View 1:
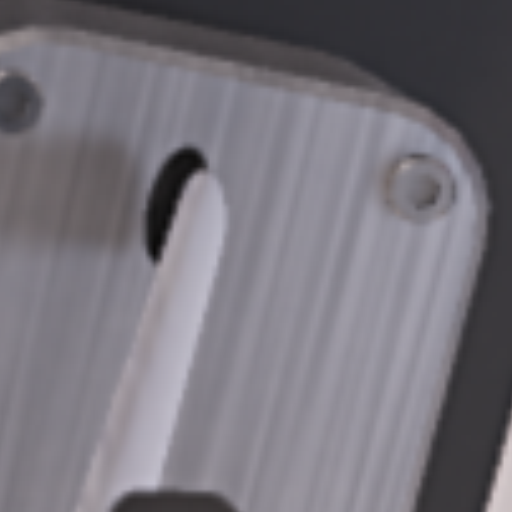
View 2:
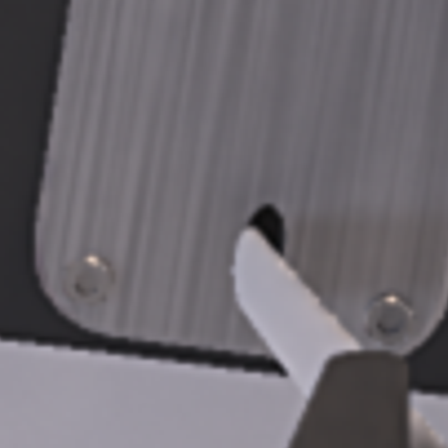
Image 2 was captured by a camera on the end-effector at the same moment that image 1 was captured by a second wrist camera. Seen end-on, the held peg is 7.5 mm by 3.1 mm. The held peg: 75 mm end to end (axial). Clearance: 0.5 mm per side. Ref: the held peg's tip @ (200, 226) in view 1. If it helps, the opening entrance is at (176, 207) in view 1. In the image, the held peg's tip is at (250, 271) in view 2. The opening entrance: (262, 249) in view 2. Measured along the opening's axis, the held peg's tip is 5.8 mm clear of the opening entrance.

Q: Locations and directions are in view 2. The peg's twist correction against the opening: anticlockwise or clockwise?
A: The twist correction is clockwise.
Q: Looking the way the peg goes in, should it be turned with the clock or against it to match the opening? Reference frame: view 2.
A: With it
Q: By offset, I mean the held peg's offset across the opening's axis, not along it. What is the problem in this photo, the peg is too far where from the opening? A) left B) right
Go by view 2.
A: A
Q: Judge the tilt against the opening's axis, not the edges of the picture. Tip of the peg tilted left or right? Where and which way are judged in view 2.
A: Left
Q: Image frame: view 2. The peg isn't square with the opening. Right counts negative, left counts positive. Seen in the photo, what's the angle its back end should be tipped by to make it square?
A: 11°
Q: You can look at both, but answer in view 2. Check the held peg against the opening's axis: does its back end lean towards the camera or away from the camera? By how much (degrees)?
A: towards, 9 degrees
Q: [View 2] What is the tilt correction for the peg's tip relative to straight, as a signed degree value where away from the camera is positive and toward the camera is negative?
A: -9°
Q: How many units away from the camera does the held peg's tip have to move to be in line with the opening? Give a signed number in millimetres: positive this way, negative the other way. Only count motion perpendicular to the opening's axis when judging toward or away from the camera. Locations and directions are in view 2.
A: 0.1
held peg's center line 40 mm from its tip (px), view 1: (129, 463)
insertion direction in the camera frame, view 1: [0.09, -0.19, 0.98]
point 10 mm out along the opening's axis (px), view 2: (260, 290)
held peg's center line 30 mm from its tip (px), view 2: (320, 358)
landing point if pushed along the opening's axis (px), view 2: (252, 248)
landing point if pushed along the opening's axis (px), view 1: (189, 210)
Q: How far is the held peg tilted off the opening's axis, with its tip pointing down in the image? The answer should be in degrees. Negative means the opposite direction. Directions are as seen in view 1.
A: -7
